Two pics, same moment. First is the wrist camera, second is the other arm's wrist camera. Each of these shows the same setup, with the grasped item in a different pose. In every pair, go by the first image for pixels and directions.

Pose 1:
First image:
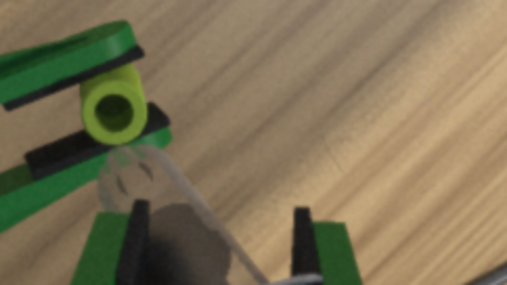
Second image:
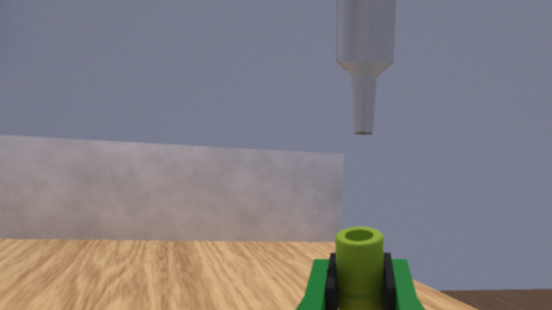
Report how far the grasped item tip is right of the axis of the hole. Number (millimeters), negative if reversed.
0.3
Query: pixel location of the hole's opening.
[114, 113]
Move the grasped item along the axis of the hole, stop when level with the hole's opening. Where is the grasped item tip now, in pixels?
[115, 121]

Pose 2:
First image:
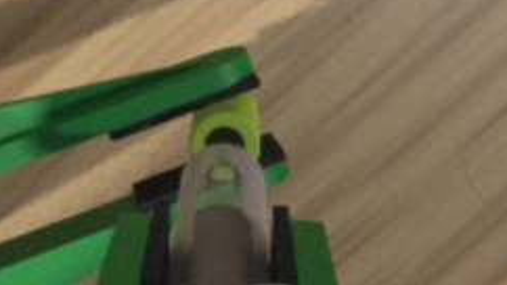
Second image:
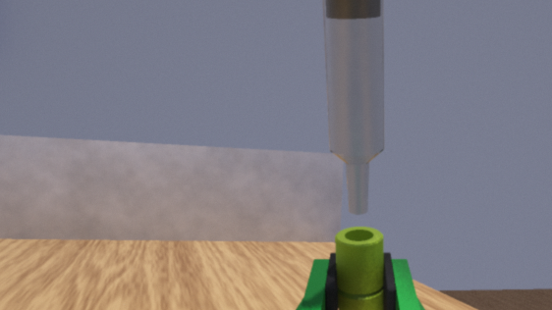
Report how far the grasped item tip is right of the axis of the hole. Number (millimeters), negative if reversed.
0.0
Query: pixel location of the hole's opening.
[224, 146]
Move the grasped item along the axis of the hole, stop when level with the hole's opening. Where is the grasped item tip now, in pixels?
[224, 146]

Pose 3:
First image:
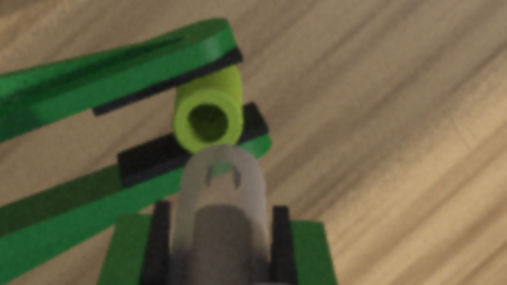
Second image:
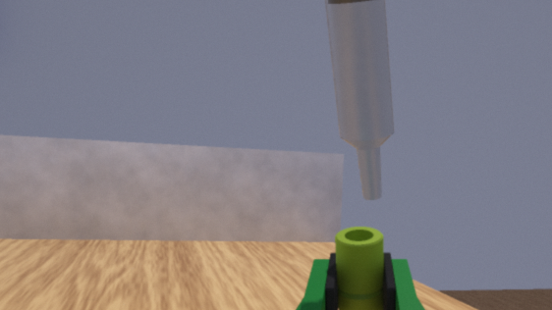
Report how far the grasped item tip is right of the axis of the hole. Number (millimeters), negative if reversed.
2.9
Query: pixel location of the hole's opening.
[207, 123]
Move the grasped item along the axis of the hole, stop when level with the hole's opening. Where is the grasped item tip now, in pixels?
[224, 138]
